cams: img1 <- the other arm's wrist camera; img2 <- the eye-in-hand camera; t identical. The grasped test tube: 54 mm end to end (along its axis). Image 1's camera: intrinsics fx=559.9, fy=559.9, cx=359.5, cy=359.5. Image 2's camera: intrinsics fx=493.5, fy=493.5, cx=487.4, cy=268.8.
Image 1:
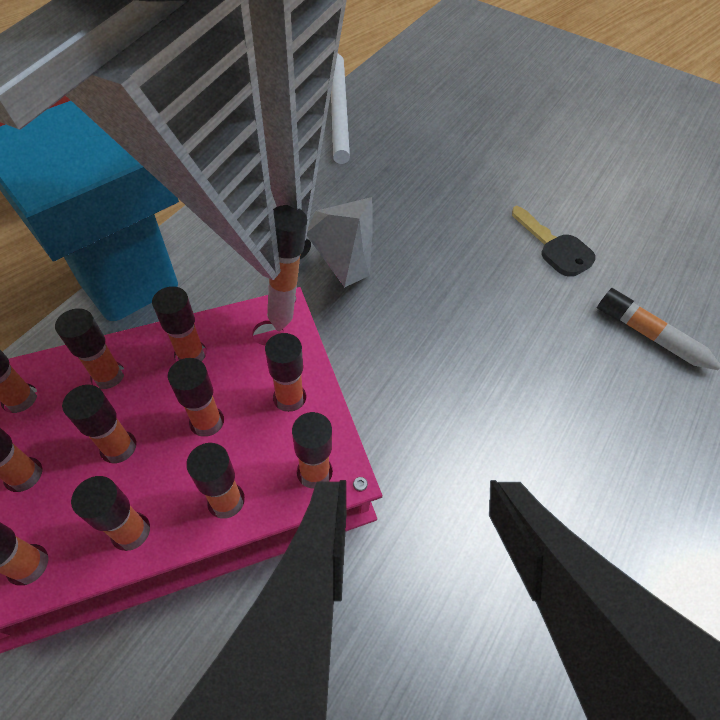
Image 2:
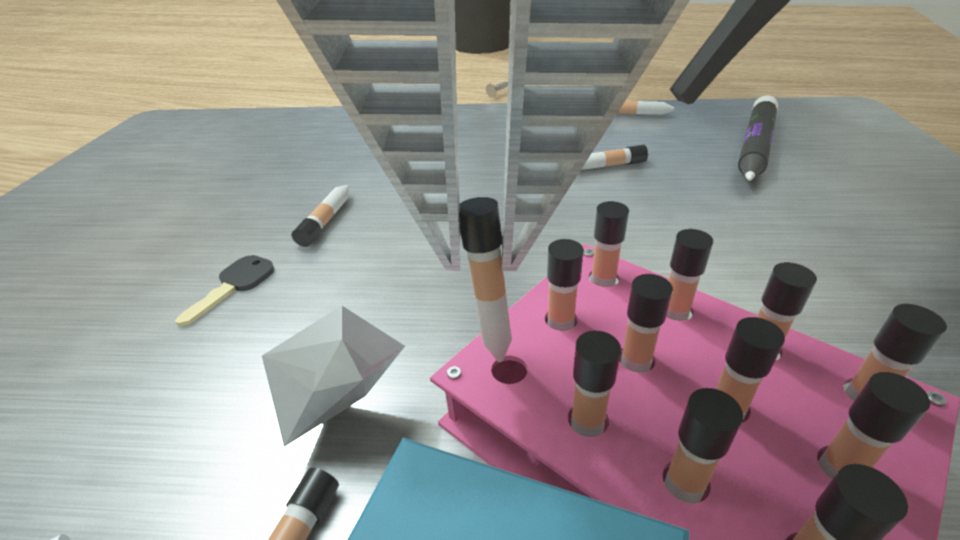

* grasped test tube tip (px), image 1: (279, 328)
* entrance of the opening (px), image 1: (268, 332)
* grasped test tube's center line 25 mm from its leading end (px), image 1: (282, 283)
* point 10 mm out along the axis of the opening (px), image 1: (265, 316)
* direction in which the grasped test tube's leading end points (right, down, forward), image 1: [-0.17, 0.55, 0.82]
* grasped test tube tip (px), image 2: (500, 359)
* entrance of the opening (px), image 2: (509, 369)
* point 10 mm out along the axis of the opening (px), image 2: (508, 347)
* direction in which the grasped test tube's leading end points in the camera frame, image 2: [0.12, 0.83, 0.54]
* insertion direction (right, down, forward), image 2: [0.05, 0.78, 0.62]
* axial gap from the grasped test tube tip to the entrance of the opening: 1.3 mm
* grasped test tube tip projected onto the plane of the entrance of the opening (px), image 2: (500, 362)
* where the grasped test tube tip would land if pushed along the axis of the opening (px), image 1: (279, 330)

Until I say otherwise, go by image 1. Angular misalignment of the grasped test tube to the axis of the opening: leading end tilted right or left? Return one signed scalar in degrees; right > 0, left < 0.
-7

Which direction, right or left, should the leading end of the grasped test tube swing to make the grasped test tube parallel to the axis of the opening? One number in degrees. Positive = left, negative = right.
-7

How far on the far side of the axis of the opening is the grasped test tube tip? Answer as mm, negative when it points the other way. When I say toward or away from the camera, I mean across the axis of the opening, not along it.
0.1

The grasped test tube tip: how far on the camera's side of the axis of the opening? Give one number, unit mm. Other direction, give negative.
-0.1
